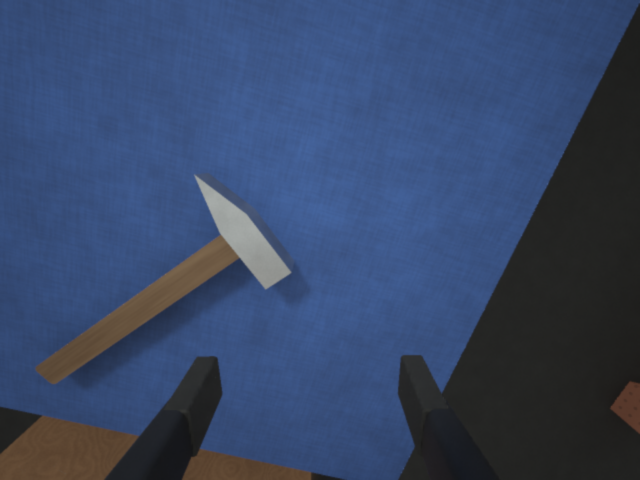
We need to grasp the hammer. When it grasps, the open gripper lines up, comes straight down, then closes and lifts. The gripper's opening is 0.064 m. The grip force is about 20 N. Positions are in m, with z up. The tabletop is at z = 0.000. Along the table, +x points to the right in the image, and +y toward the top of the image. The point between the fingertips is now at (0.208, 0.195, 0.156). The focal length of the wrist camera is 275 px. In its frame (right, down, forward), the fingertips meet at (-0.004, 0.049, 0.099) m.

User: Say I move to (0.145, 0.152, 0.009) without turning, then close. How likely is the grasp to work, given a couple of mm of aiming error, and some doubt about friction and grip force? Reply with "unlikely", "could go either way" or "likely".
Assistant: unlikely

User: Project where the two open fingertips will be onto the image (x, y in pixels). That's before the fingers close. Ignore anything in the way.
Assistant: (213, 293) and (283, 292)

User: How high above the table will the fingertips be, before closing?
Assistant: 0.009 m
